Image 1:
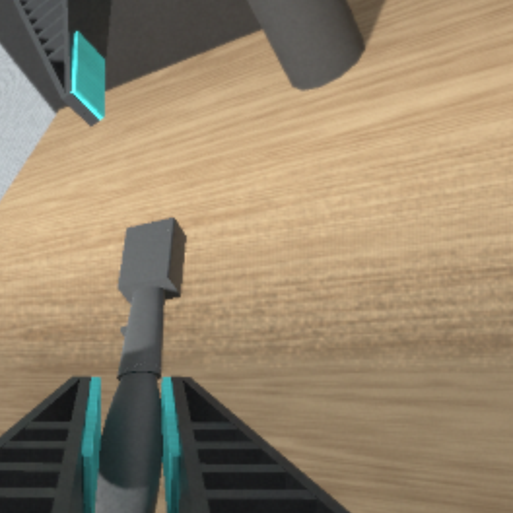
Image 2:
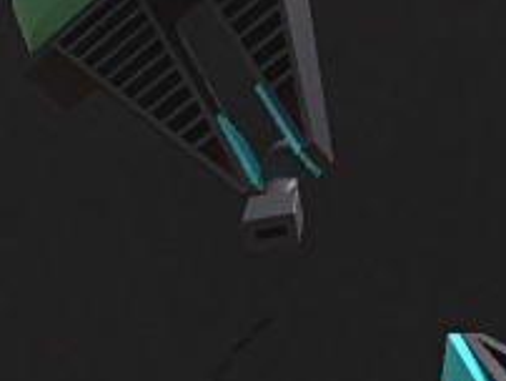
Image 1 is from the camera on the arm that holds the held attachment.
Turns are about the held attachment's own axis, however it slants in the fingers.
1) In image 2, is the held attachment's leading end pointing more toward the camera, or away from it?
toward

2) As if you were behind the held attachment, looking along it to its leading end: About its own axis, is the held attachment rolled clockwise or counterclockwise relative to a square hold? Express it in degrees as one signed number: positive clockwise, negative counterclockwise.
-26

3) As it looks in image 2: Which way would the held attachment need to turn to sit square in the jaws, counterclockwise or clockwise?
counterclockwise

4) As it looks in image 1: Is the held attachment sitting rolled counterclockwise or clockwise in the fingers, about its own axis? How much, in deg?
counterclockwise, 26°
